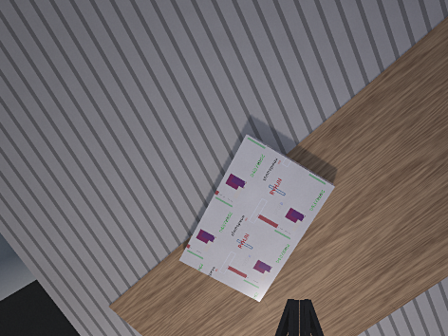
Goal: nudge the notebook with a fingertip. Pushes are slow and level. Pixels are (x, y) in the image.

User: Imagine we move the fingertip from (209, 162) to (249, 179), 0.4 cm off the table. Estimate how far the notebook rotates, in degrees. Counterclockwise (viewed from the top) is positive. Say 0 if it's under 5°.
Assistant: -15

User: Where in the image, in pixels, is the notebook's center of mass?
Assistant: (254, 222)

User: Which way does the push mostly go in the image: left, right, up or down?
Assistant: right
